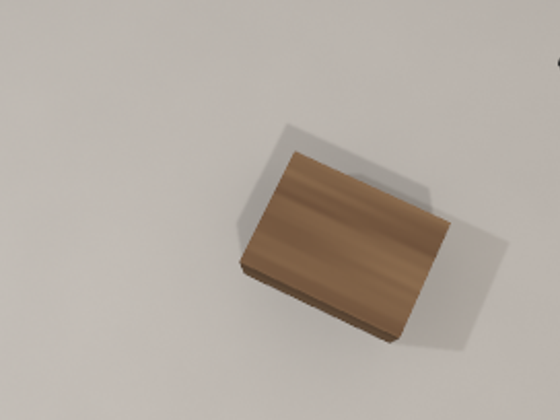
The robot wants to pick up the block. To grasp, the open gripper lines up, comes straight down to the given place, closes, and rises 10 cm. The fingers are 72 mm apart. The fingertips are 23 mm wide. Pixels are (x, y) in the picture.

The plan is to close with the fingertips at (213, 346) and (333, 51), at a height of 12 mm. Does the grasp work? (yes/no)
yes
